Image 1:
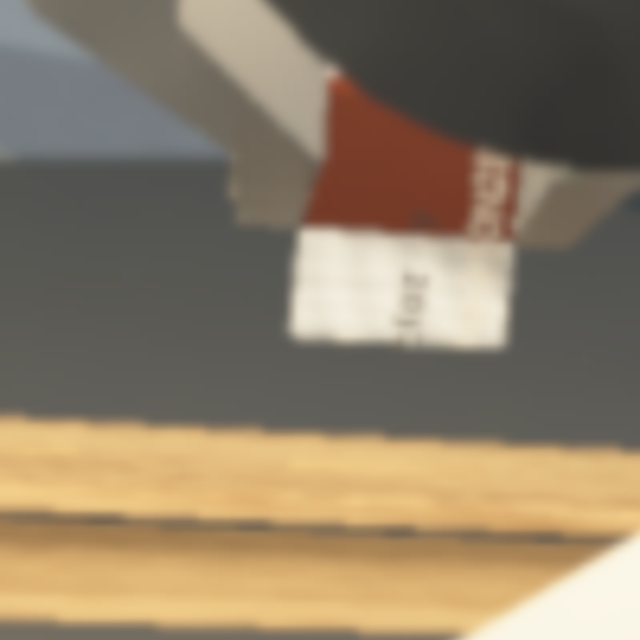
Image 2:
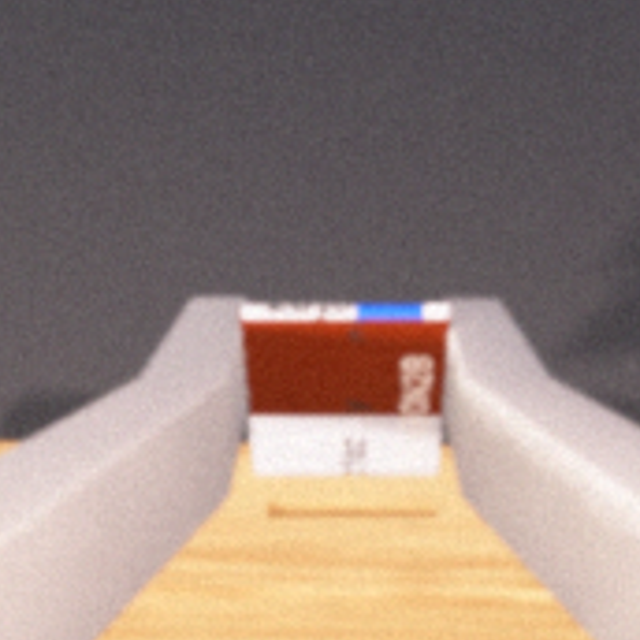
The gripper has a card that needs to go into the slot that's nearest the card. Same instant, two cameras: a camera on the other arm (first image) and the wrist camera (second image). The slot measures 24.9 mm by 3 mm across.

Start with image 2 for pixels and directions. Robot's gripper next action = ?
Swing the card's tail end 9° away from the camera, pivoting on its lower end. Shift the card 1 mm right and 9 mm away from the camera. Then slide it straight in.
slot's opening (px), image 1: (385, 467)
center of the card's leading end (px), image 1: (397, 338)
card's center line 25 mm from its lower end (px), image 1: (419, 137)
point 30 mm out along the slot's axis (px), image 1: (409, 227)
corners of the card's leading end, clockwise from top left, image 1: (292, 328), (498, 341), (500, 348), (292, 335)
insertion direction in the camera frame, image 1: [-0.13, 0.98, 0.17]
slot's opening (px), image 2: (353, 509)
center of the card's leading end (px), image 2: (346, 468)
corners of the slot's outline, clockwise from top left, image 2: (268, 500), (437, 501), (438, 517), (267, 516)
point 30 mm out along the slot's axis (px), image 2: (353, 357)
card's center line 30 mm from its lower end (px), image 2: (345, 323)
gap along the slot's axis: 18 mm
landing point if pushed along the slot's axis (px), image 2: (346, 557)
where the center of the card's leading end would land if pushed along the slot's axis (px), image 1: (382, 487)
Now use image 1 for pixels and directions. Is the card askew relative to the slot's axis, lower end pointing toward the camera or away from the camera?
away
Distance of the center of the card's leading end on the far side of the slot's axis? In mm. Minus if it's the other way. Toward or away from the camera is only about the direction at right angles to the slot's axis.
-9
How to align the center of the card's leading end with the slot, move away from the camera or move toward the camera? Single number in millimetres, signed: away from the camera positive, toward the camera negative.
+9
